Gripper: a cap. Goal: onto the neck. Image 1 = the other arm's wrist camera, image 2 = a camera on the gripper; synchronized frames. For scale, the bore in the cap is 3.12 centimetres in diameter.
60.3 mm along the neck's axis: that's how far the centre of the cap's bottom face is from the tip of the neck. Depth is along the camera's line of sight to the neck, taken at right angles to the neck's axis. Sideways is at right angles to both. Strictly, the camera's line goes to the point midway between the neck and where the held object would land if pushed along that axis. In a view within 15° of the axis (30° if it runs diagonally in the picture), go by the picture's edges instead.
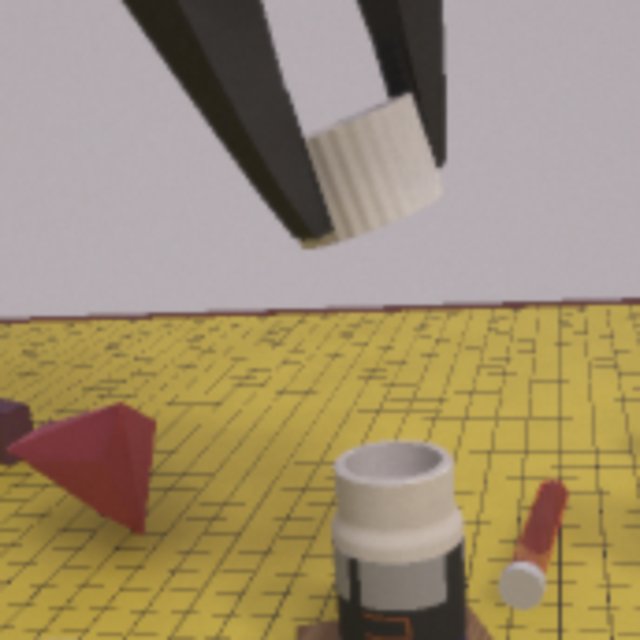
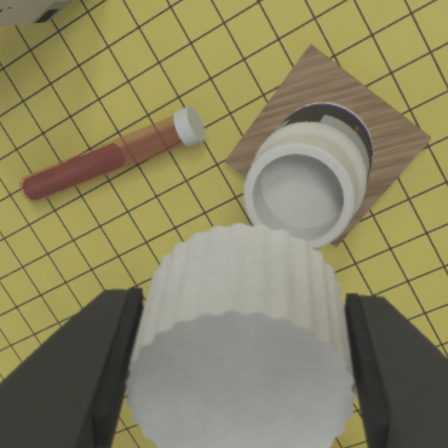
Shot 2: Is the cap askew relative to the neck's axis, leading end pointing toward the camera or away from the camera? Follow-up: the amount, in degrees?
7° toward

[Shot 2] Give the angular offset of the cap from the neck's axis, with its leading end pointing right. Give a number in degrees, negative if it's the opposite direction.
-15

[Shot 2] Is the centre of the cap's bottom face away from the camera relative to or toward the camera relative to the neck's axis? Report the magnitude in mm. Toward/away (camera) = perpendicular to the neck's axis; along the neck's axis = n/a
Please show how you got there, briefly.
Shot 2: leading end at (245, 304), neck at (297, 198)
Shot 1: leading end at (372, 219), neck at (392, 460)
Let g be the gap along the axis, d the offset away from shot 2's camera, and s the offset to the right in shot 2
s ≈ 0.8 mm
In shot 2 it looks 21.9 mm out along the axis: 0.33 g + 0.94 d - 0.01 s = 21.9
In shot 1 it looks 56.8 mm out along the axis: 0.93 g + 0.33 d - 0.15 s = 56.8
Solving: g = 60.5 mm, d = 2.1 mm
Answer: 2.1 mm away
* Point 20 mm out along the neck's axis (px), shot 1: (388, 384)
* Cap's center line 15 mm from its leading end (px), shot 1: (349, 158)
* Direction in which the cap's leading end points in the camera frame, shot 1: [0.37, 0.88, 0.29]
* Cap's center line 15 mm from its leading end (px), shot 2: (242, 362)
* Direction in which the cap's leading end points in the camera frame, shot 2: [0.02, -0.51, 0.86]
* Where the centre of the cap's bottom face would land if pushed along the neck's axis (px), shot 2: (297, 206)
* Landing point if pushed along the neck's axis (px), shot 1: (386, 458)

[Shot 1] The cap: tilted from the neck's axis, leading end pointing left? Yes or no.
No
